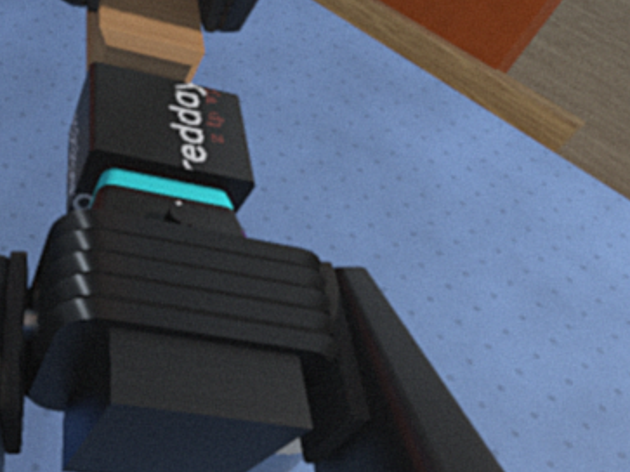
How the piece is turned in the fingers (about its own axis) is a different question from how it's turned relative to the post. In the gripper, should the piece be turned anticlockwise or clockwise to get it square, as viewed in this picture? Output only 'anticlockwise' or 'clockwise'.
anticlockwise

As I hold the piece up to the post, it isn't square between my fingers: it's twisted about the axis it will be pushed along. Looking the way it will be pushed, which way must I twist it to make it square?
Counterclockwise

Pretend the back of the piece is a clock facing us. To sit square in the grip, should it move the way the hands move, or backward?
It should move backward, 12°.
